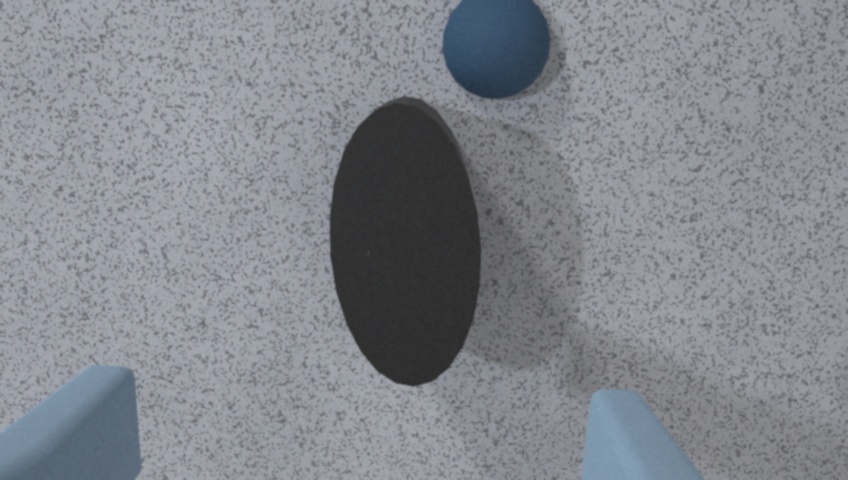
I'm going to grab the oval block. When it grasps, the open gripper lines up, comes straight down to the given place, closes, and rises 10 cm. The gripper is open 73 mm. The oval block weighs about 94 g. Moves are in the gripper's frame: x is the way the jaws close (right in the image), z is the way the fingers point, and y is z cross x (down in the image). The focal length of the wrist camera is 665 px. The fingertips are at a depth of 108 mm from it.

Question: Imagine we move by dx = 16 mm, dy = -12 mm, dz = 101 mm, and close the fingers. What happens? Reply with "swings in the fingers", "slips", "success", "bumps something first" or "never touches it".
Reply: success

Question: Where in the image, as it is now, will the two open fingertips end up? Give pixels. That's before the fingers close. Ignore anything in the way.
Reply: (331, 219) and (570, 230)

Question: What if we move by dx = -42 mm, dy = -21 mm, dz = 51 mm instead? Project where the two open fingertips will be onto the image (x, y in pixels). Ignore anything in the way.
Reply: (46, 219) and (363, 233)

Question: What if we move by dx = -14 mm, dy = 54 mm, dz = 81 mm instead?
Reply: (220, 441) and (462, 453)

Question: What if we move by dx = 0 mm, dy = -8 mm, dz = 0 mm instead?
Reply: (135, 380) and (590, 402)

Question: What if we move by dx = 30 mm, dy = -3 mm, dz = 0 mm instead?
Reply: (321, 417) and (773, 438)
